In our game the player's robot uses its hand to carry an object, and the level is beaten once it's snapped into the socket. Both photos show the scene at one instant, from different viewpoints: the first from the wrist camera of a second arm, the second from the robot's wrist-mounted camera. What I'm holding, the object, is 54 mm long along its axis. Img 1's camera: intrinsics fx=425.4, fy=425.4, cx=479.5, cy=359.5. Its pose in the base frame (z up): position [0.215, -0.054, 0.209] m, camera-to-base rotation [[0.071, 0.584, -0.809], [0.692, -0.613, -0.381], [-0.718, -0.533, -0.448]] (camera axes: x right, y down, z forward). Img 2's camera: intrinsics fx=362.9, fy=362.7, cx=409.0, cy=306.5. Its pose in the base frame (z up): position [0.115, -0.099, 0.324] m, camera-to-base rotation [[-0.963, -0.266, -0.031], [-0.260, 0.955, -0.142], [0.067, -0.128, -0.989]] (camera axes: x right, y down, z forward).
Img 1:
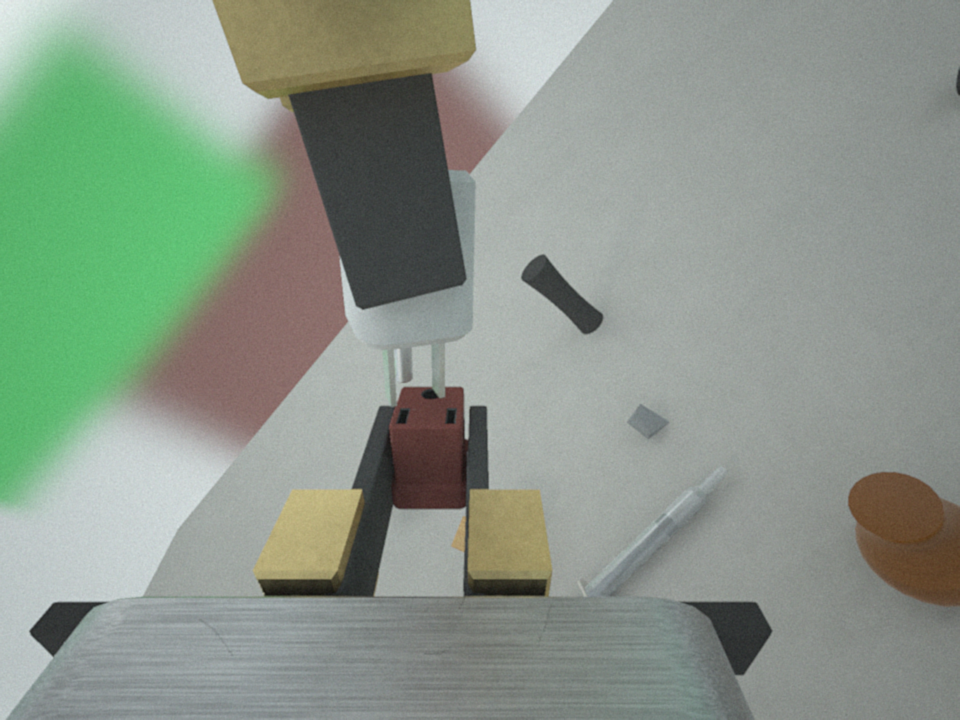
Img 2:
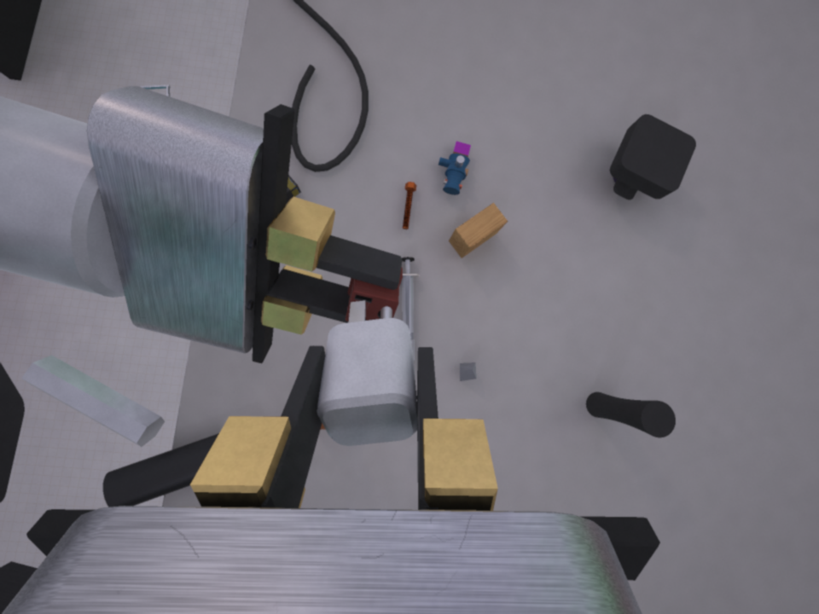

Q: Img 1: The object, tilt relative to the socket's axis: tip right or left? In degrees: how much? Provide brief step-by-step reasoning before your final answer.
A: Tip at [410, 388]
20 mm back along its center line: [407, 318]
If it were straight, that would be at [404, 320]
The difference has a component of 3.1 px right
At about 4.04 px/mm, that's 3.1 / 4.04 = 0.8 mm
Its tail end leans asin(0.8 / 20) = 2° that way, so its tip points left
So: 2 deg left
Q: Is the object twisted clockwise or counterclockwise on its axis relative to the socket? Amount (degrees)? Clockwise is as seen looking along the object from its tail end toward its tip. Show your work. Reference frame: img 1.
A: Across its tip, its midline runs from [383, 393] to [435, 384]
Matched to the socket, that would run from [383, 388] to [436, 389]
So it's rolled about 24° counterclockwise
So: 24 deg counterclockwise
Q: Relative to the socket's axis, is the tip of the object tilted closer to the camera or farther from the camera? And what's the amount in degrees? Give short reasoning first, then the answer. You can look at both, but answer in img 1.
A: Tip at [410, 388]
20 mm back along its center line: [407, 318]
If it were straight, that would be at [404, 320]
The difference has a component of 1.6 px farther from the camera
At about 1.46 px/mm, that's 1.6 / 1.46 = 1.1 mm
Its tail end leans asin(1.1 / 20) = 3° that way, so its tip points closer to the camera
So: 3 deg closer
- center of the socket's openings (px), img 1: [429, 405]
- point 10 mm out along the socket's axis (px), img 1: [427, 373]
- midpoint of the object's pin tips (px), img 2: [373, 311]
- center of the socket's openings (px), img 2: [371, 311]
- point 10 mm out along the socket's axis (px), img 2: [369, 326]
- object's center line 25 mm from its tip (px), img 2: [371, 355]
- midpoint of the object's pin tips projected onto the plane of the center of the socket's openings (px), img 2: [373, 303]
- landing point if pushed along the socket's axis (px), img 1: [411, 405]
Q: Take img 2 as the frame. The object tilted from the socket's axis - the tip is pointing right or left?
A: left
